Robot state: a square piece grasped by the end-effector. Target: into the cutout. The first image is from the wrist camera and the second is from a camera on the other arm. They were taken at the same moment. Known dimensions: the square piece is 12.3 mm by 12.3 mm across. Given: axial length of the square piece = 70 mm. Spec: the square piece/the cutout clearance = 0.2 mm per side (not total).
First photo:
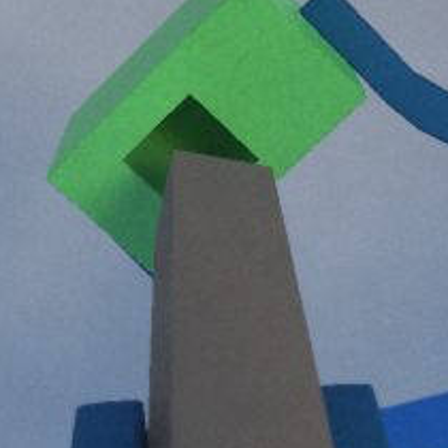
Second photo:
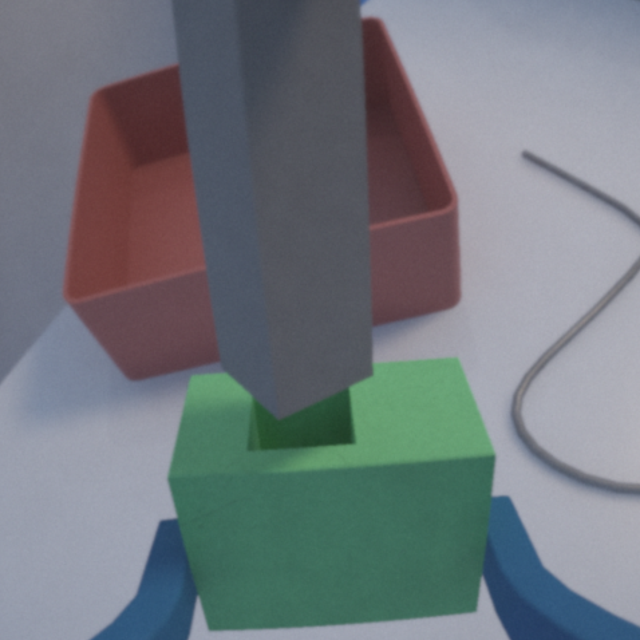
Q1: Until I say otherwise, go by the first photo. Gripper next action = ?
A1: Roll the square piece 33° clockwise, as seen from its back end. Shift the square piece 2.9 mm left and 2.6 mm toward the camera. Then guide it straight in.
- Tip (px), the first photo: (212, 203)
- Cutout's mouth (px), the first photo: (190, 159)
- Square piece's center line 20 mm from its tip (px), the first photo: (218, 277)
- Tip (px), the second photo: (295, 372)
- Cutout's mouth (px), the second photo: (300, 416)
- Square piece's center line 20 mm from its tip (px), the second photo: (279, 202)
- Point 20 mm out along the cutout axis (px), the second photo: (287, 265)
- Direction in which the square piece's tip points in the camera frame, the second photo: [0.05, 0.84, 0.54]
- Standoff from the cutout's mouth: 8.8 mm
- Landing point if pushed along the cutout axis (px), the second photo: (301, 435)
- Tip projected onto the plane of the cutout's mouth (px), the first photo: (212, 179)
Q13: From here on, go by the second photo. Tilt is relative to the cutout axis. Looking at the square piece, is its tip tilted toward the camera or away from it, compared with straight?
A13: away
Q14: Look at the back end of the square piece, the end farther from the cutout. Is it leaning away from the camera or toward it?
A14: Toward it
